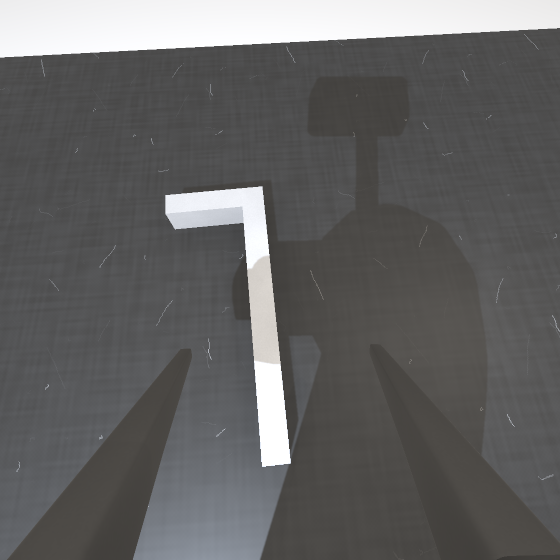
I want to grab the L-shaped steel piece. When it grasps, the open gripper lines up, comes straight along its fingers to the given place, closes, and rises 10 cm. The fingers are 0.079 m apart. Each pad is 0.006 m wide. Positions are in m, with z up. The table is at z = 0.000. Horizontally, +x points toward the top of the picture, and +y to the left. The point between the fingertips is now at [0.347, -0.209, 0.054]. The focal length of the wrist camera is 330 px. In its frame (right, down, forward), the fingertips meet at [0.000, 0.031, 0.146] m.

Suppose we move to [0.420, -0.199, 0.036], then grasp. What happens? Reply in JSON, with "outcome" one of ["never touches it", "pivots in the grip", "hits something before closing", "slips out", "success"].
{"outcome": "never touches it"}

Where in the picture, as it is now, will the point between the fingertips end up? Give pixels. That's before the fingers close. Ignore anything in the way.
[261, 226]

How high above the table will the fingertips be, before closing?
0.036 m

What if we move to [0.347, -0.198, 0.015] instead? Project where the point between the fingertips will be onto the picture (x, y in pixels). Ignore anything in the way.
[259, 361]

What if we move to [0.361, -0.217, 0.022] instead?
[294, 332]
